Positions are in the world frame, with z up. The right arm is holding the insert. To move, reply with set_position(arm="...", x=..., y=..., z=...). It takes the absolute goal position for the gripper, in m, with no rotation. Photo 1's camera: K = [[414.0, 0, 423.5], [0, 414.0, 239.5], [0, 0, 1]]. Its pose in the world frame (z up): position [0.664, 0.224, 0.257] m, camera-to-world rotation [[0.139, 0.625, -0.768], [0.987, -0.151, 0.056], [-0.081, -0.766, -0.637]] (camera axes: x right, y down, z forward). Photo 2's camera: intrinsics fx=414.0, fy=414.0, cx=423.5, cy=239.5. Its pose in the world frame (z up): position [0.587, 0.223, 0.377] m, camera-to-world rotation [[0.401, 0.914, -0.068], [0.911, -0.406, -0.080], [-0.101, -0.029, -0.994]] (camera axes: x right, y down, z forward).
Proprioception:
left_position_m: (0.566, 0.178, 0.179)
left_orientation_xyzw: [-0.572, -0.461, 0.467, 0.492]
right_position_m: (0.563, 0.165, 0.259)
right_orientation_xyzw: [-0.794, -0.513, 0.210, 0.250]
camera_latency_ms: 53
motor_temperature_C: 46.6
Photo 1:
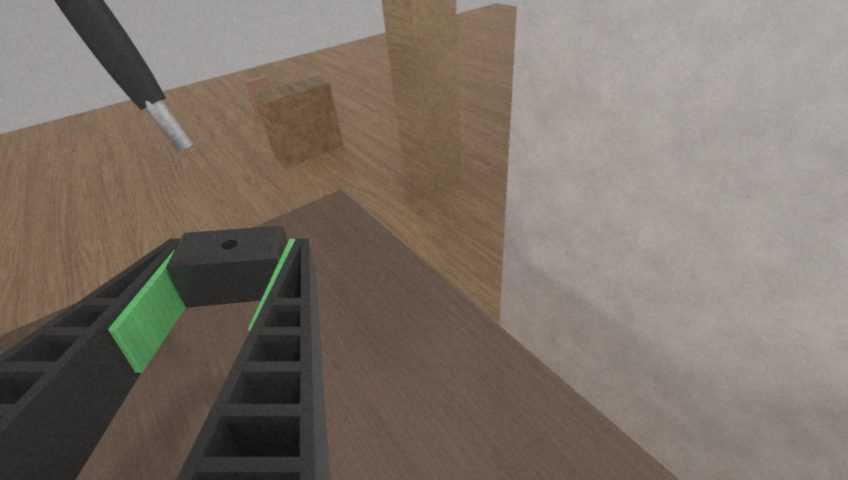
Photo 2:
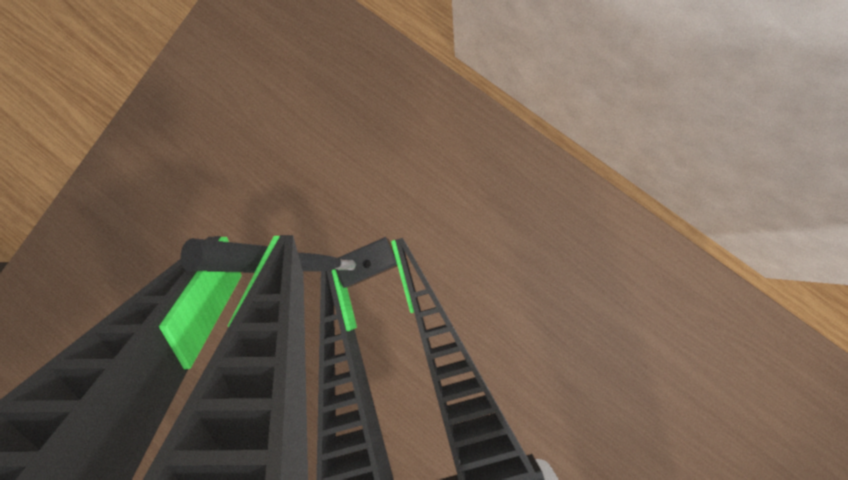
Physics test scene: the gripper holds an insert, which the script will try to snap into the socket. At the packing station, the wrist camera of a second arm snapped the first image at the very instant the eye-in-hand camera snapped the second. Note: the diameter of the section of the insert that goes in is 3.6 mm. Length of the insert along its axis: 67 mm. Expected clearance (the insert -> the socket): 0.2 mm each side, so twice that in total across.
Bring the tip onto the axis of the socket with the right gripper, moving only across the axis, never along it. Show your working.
Now at (0.563, 0.165, 0.259)
Move by (-0.001, 0.002, 0.000)
x: 0.563 - 0.001 = 0.562
y: 0.165 + 0.002 = 0.167
z: 0.259 + 0.000 = 0.259
Answer: set_position(arm="right", x=0.562, y=0.167, z=0.259)

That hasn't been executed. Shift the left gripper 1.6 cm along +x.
set_position(arm="left", x=0.582, y=0.178, z=0.179)

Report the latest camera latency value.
53 ms
